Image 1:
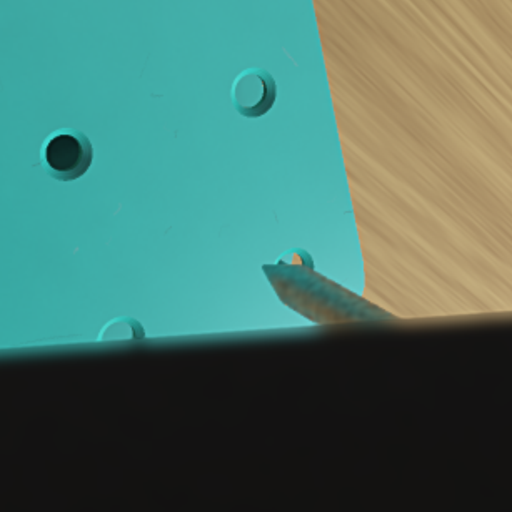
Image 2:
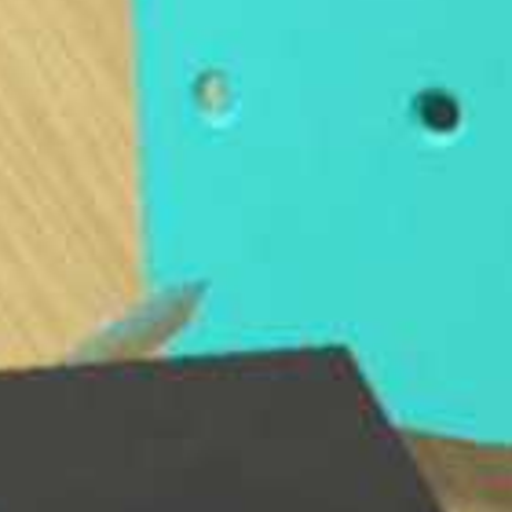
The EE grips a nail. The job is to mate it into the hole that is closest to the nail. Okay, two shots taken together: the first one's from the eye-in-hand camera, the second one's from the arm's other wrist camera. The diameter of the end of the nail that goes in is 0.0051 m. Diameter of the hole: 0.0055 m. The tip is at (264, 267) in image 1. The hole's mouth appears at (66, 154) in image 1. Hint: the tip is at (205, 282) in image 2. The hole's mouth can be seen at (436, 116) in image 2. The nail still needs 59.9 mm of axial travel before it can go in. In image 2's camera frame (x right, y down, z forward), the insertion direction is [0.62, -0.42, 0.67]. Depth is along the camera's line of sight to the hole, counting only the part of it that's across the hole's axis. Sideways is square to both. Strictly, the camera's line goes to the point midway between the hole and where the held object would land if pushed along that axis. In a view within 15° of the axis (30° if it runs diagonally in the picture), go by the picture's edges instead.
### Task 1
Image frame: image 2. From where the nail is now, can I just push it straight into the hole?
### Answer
Yes. It's lined up and straight, so push it straight in.
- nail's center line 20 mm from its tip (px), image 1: (354, 319)
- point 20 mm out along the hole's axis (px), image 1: (122, 186)
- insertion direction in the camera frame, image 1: [-0.62, -0.33, 0.72]
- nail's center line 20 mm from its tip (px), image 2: (101, 357)
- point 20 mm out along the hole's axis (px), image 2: (370, 164)
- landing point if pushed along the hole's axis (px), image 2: (435, 116)
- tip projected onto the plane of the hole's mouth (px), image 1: (68, 154)
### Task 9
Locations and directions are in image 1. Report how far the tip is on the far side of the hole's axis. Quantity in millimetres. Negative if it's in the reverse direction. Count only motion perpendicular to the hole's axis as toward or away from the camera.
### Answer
0.2
